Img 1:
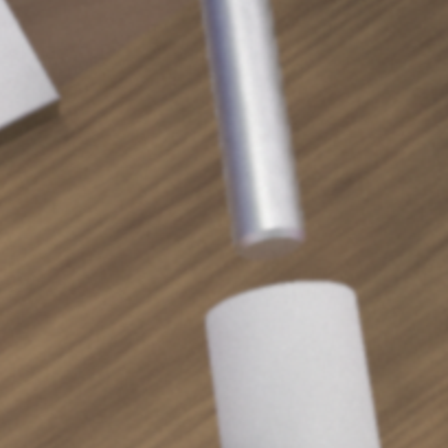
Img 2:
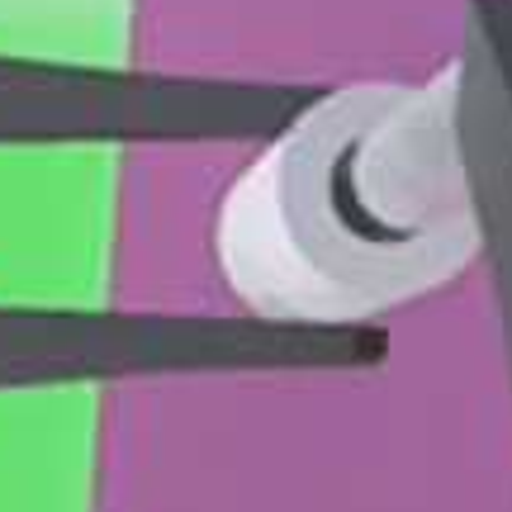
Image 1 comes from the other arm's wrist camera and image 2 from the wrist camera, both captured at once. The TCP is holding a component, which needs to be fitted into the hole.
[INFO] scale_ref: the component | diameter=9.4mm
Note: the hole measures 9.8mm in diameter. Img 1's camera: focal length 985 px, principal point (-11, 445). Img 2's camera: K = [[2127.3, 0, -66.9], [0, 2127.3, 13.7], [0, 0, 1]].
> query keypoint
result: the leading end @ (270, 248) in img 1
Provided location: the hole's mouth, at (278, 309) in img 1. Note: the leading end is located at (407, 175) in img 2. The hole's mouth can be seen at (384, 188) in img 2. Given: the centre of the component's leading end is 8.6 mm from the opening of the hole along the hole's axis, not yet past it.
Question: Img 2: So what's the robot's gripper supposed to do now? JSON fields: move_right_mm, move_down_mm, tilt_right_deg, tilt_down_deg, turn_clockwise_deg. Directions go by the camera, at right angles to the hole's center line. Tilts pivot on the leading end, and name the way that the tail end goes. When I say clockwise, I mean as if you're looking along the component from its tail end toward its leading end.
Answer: {"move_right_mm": -0.1, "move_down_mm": -0.1, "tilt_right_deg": 0, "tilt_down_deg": 0, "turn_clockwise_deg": 0}
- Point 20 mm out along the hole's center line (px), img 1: (258, 170)
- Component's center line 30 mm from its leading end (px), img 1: (241, 49)
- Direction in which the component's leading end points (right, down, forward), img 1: [0.07, 0.97, -0.22]
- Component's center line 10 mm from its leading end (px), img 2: (434, 157)
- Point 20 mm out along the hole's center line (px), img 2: (437, 153)
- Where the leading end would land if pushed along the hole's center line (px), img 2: (385, 190)
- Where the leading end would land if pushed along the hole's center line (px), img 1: (279, 310)
